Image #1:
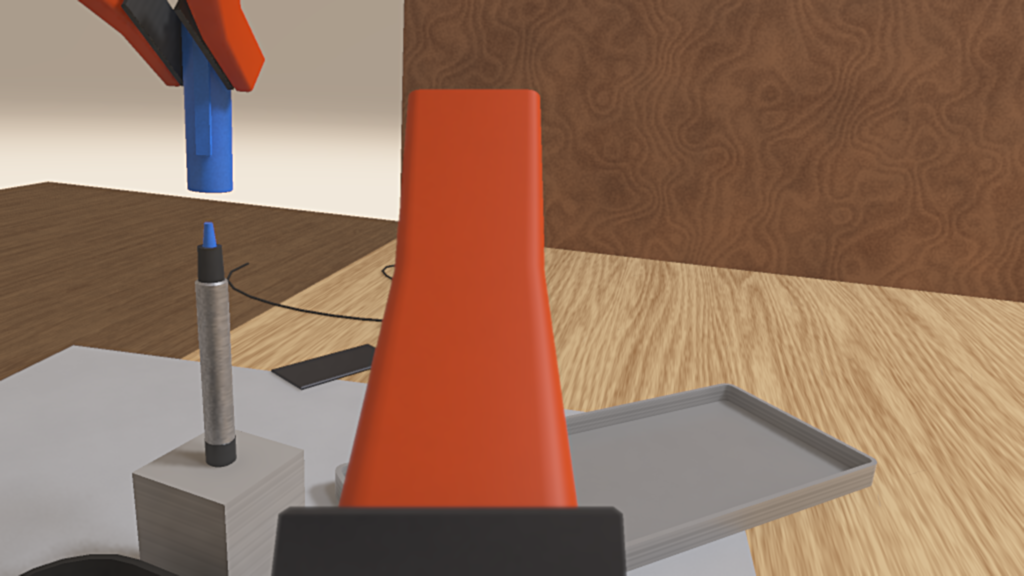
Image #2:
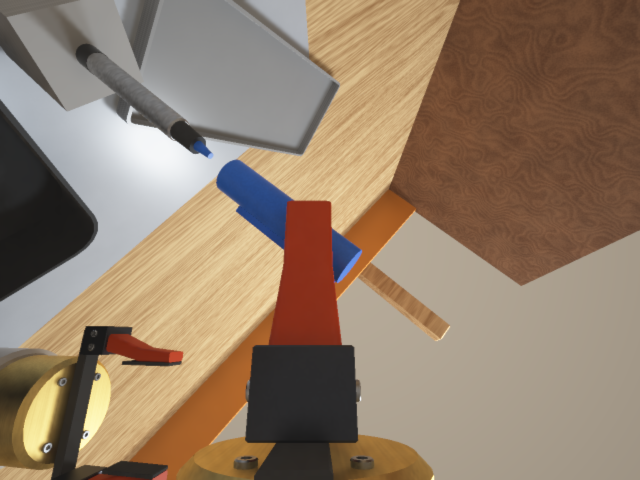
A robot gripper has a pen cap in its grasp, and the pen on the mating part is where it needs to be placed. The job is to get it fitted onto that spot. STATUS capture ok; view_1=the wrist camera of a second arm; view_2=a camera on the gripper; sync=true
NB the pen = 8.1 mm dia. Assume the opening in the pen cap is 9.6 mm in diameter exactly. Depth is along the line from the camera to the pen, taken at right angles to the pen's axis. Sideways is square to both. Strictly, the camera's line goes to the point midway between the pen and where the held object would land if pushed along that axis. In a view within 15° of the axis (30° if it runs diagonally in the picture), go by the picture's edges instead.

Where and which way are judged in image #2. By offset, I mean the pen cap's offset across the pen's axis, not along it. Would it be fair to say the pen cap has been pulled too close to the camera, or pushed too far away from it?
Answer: pushed

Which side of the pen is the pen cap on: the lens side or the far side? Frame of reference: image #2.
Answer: the far side

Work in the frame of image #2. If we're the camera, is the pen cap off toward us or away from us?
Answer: away from us

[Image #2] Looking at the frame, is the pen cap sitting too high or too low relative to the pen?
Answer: Too low

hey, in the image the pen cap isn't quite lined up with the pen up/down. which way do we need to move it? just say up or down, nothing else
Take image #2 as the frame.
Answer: up

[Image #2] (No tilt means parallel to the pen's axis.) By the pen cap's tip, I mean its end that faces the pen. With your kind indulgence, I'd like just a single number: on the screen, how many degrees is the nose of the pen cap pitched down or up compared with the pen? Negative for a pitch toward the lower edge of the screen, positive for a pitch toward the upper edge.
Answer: -2°

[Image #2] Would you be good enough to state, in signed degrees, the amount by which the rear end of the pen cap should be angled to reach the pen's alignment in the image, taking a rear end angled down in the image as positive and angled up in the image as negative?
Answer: +2°
